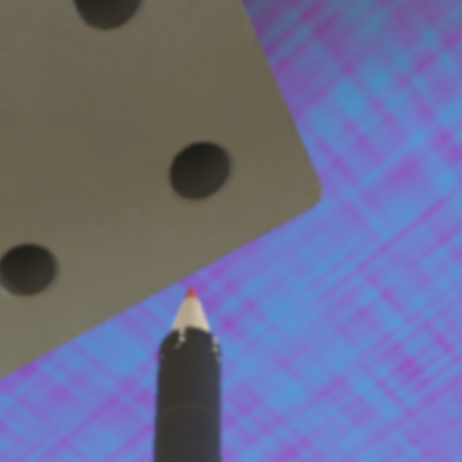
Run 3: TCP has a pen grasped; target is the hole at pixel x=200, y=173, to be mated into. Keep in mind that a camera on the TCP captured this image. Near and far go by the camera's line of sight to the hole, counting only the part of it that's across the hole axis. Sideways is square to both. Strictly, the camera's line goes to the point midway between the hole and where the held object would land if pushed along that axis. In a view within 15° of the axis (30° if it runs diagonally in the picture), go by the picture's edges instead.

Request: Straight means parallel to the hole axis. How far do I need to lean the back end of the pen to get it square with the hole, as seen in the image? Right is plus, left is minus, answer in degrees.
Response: 10°
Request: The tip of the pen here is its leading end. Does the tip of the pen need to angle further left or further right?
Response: Further left
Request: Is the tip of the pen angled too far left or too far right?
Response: Too far right
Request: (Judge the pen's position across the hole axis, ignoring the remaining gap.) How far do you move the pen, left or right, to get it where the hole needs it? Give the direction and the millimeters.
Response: 8 mm right
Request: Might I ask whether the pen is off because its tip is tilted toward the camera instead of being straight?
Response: No
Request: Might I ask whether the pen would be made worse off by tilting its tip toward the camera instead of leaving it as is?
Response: No
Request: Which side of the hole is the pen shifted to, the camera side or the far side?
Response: The far side, 11 mm.
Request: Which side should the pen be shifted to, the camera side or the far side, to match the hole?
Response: The camera side, 11 mm.
